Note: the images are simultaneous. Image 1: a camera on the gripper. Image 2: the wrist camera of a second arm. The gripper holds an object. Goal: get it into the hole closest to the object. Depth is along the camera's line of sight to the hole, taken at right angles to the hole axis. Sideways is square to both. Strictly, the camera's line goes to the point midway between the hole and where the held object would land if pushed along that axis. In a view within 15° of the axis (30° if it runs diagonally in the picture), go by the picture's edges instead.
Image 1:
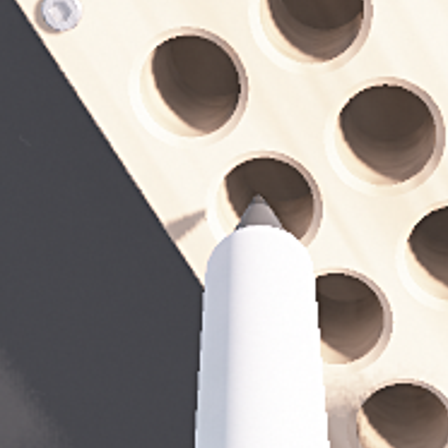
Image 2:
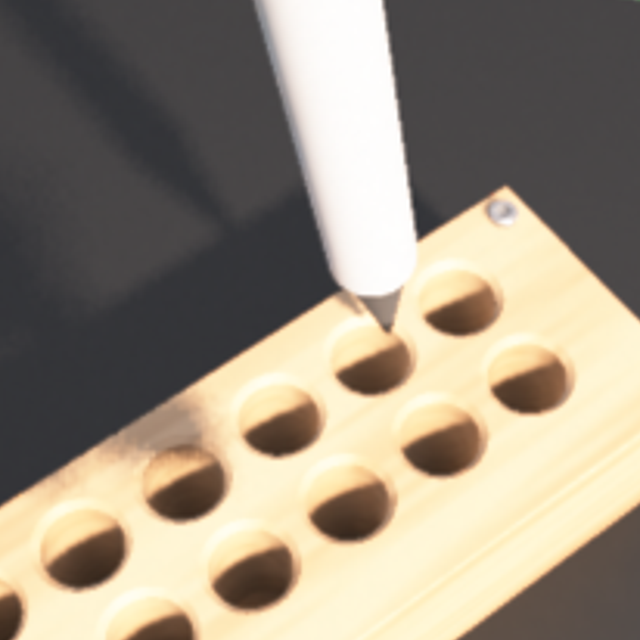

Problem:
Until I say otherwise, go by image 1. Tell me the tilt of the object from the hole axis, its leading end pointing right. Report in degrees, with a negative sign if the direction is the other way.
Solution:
-8
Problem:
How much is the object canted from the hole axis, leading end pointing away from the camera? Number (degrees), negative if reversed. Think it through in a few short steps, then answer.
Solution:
If it were straight, the object would be seen about 16° from end-on
It's seen about 21° from end-on
Its back end leans 21 - 16 = 5° farther from the camera, so its leading end points closer to the camera
Answer: -5
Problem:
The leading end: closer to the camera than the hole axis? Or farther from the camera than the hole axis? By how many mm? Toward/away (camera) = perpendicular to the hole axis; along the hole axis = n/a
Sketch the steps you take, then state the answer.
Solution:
Image 1: leading end at (258, 199), hole at (263, 208)
Image 2: leading end at (388, 331), hole at (370, 355)
Let g be the gap along the axis, d the offset away from image 1's camera, and s the offset to the right in image 1
s ≈ -1.2 mm
In image 1 it looks -0.9 mm out along the axis: 0.28 g + 0.96 d + 0.01 s = -0.9
In image 2 it looks 4.4 mm out along the axis: 0.52 g + 0.23 d - 0.82 s = 4.4
Solving: g = 8.0 mm, d = -3.3 mm
Answer: 3.3 mm closer
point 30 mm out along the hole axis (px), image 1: (242, 266)
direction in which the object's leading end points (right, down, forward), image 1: [0.00, -0.51, 0.86]
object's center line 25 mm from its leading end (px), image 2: (374, 264)
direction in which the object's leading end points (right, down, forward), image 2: [0.08, 0.27, 0.96]
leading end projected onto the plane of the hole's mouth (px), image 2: (388, 354)
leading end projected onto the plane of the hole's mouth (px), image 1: (263, 186)
